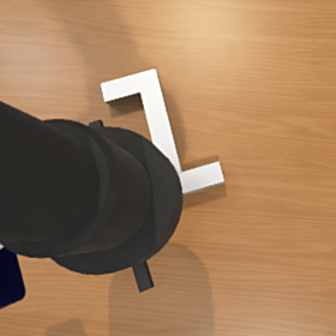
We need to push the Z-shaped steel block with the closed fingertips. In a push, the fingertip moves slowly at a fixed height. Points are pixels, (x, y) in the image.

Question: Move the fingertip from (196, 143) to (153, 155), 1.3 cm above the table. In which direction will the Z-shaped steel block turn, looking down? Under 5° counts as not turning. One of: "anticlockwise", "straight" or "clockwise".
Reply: clockwise
